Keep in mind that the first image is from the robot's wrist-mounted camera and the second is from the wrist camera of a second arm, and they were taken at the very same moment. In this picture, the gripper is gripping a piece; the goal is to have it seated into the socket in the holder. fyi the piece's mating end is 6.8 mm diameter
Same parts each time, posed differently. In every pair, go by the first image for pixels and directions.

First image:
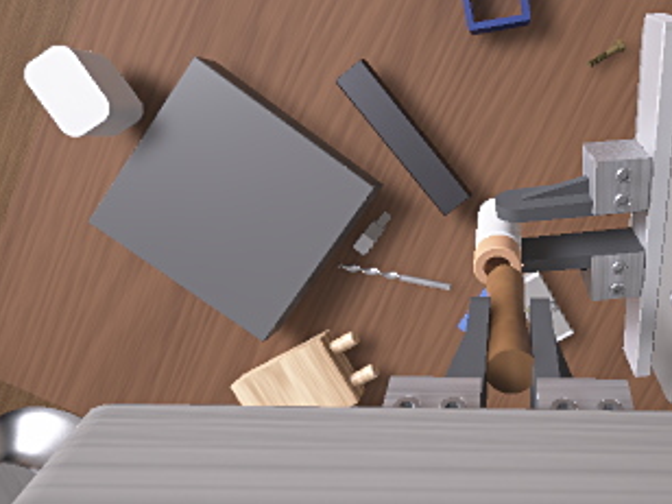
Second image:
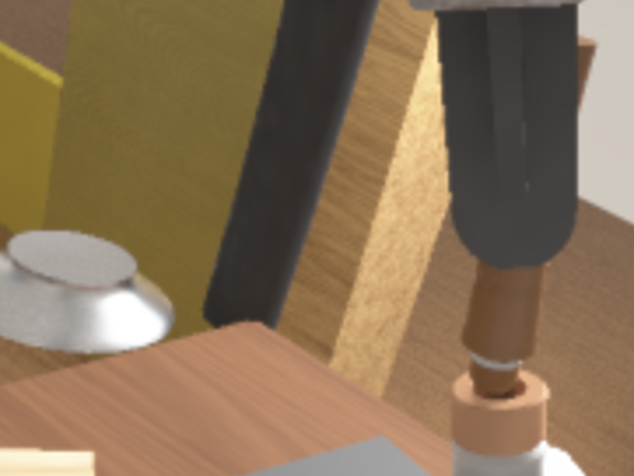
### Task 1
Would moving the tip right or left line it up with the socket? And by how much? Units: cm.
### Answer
0.20 cm left
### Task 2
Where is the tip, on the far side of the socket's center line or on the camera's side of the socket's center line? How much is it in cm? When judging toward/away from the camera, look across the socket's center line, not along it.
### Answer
0.08 cm to the far side

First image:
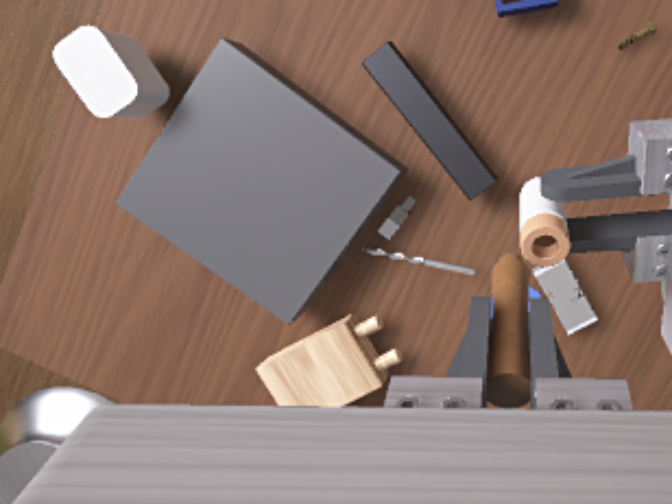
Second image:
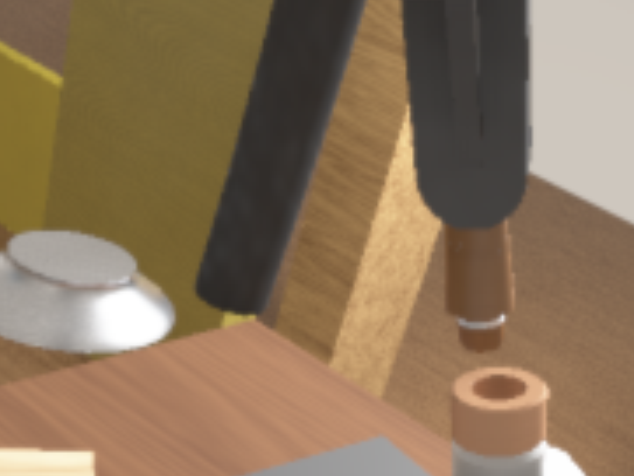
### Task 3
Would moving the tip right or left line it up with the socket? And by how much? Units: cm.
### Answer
0.95 cm right
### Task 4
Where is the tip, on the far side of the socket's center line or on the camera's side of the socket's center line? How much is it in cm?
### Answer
0.26 cm to the far side

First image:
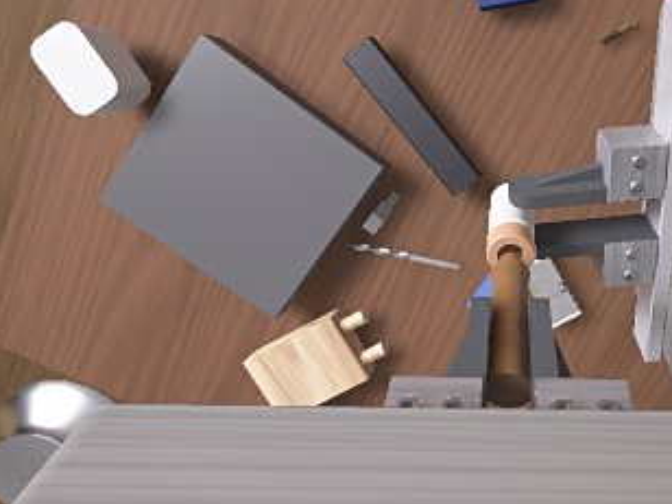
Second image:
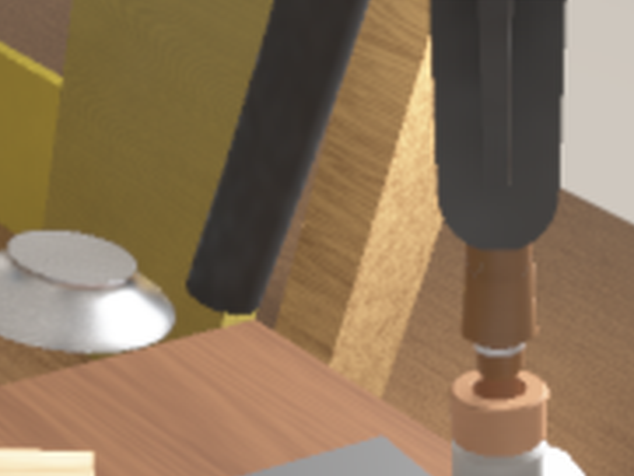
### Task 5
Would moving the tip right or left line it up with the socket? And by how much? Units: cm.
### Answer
0.00 cm
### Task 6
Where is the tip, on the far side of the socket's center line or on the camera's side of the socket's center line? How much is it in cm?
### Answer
0.00 cm
